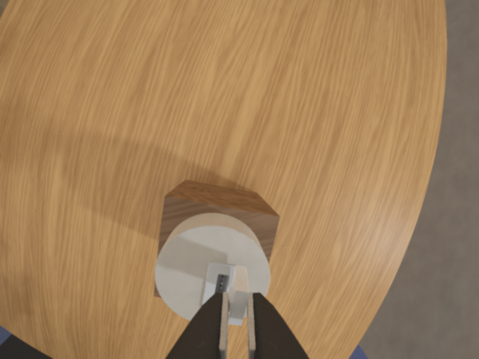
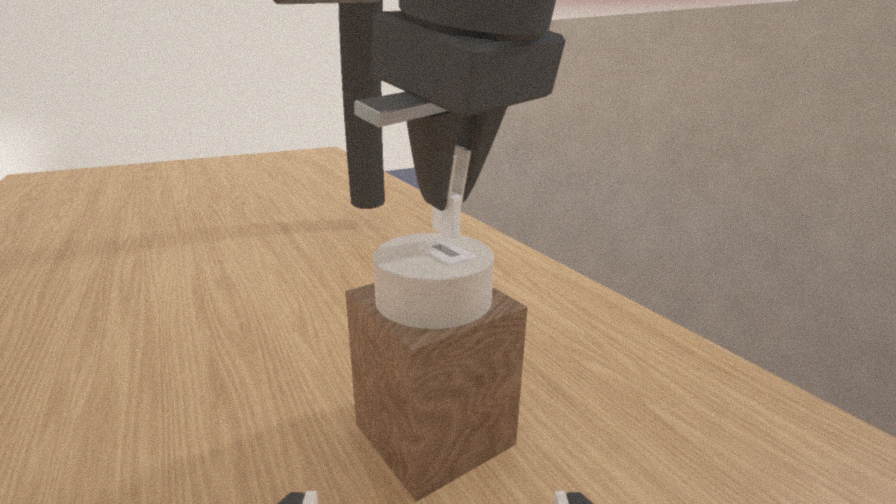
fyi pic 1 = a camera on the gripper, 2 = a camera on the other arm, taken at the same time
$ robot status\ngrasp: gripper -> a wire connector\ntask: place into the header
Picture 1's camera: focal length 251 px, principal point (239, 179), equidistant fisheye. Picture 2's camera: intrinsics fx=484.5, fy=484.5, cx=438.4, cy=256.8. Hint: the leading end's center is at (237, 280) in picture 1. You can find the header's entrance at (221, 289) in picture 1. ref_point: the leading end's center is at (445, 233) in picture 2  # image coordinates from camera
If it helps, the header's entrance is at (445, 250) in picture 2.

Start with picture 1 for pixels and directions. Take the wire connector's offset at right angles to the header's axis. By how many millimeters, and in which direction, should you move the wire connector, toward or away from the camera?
7.8 mm away from the camera
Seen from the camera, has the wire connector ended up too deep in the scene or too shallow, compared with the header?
Too shallow
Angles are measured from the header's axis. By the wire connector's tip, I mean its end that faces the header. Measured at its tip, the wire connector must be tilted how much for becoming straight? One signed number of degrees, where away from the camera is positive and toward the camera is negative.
+3.7°
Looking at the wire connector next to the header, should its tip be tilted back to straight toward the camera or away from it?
Its tip should be tilted back away from the camera.
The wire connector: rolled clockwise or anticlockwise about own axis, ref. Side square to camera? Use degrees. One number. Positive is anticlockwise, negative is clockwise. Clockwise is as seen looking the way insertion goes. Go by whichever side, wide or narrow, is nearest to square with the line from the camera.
-10.9
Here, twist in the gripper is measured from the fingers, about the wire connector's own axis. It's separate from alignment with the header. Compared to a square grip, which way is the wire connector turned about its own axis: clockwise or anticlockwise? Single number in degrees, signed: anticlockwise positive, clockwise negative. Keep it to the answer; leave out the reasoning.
-9.8
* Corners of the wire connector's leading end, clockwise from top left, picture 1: (235, 264), (246, 266), (240, 294), (229, 293)
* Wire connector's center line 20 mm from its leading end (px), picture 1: (238, 304)
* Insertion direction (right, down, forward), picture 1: [-0.08, -0.10, 0.99]
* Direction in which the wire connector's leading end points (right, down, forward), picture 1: [-0.02, -0.17, 0.99]
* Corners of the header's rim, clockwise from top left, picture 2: (431, 246), (440, 243), (461, 254), (451, 257)
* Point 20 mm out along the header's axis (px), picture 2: (446, 213)
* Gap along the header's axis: 5.3 mm
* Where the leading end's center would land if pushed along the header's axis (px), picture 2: (445, 242)
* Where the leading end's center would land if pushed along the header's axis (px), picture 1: (237, 275)
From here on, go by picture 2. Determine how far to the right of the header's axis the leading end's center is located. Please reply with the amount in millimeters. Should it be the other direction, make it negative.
-0.1
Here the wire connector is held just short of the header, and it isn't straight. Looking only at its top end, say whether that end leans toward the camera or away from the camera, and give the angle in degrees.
Toward the camera, 5.1°
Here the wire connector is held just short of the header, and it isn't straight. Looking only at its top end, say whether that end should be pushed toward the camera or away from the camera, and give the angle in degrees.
Away from the camera, 5.1°
